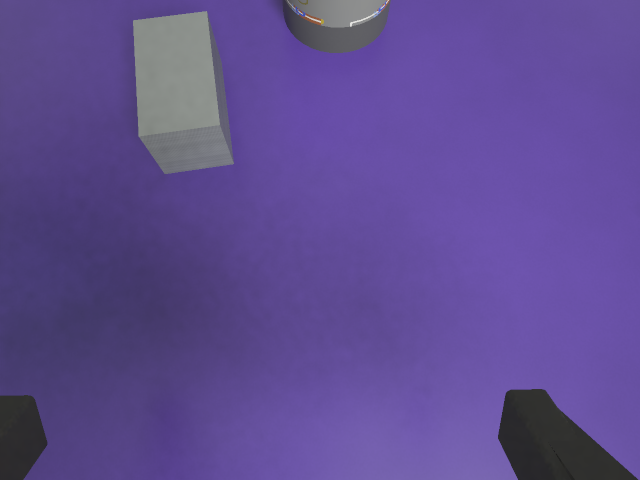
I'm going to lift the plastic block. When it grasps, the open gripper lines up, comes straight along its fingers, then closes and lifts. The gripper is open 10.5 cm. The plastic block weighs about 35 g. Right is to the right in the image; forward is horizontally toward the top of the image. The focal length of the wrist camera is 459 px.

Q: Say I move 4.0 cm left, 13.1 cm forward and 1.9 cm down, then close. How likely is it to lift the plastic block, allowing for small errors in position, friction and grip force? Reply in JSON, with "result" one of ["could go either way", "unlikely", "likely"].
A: {"result": "could go either way"}

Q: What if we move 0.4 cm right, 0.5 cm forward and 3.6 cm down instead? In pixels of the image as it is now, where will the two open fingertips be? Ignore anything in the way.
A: (124, 394) and (465, 390)

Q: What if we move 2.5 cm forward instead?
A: (62, 309) and (488, 305)

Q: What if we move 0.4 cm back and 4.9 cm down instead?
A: (125, 423) and (445, 419)

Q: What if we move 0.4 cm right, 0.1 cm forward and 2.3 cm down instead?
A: (105, 409) and (482, 405)
